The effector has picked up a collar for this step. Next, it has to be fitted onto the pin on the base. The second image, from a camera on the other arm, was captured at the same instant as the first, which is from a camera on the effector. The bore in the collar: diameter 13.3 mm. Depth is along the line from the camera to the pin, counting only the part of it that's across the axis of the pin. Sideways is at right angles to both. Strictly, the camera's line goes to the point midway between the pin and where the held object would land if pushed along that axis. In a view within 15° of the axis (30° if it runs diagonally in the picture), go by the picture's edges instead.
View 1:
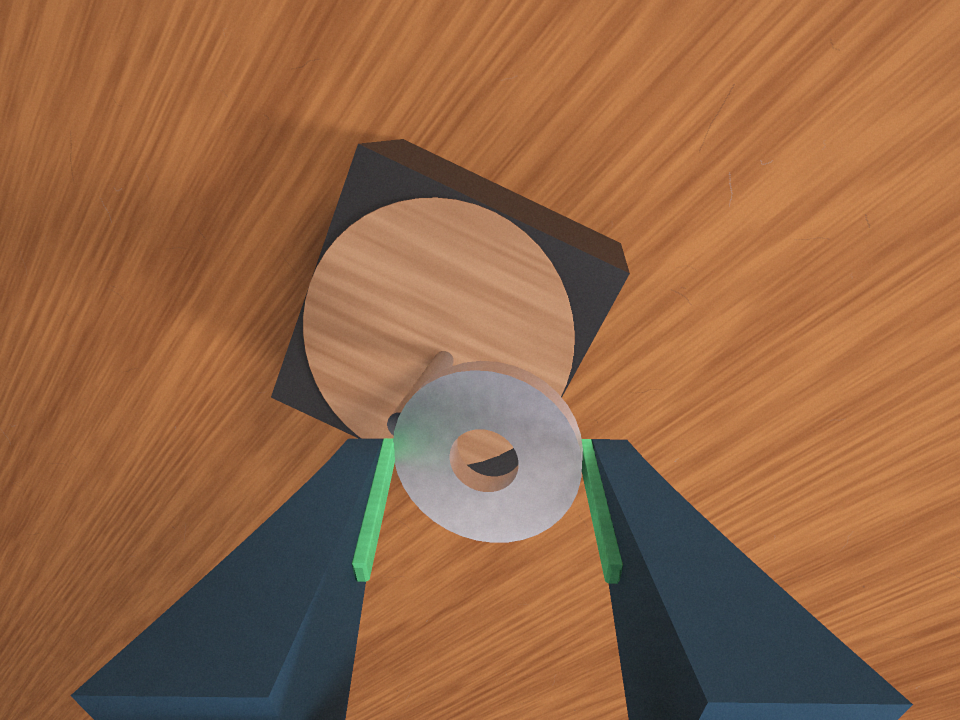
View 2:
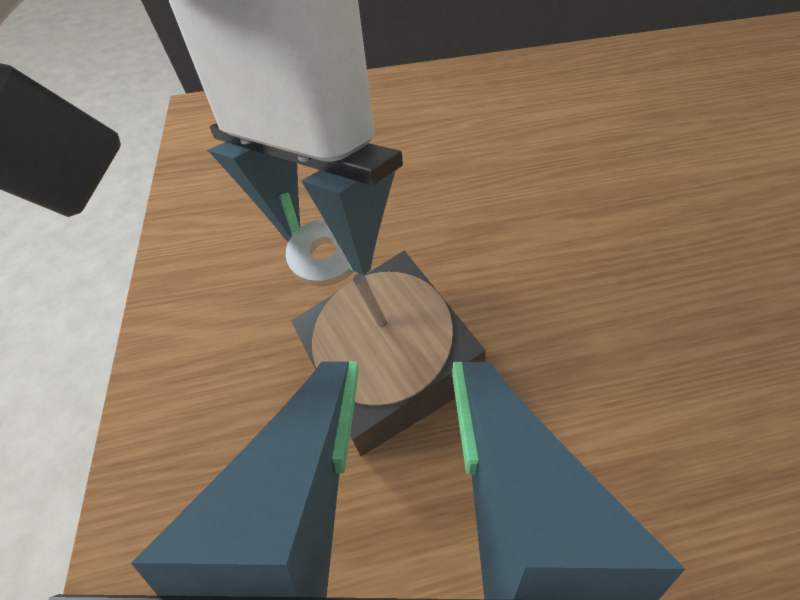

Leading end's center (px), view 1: (489, 447)
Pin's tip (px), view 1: (400, 425)
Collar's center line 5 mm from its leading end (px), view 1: (484, 459)
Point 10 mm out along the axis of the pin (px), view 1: (387, 445)
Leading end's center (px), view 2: (325, 254)
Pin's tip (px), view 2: (359, 278)
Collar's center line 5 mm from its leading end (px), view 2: (323, 248)
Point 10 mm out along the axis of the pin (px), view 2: (353, 267)
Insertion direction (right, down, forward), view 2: [0.18, 0.47, 0.86]
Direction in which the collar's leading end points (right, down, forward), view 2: [0.07, 0.46, 0.89]
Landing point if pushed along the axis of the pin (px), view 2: (330, 261)
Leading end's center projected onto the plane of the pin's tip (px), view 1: (492, 433)
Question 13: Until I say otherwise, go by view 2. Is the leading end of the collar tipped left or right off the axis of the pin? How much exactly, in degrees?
5 degrees left
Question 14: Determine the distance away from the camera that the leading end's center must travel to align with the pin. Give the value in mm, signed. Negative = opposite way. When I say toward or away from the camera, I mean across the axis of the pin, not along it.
-17.8
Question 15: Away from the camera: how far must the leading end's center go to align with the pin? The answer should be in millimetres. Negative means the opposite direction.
-17.8
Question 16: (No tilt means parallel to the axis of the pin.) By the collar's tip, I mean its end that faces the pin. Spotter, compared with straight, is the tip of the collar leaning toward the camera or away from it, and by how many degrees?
Away from the camera, 4°
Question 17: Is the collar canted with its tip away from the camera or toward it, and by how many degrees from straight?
Tip away from the camera, 4°
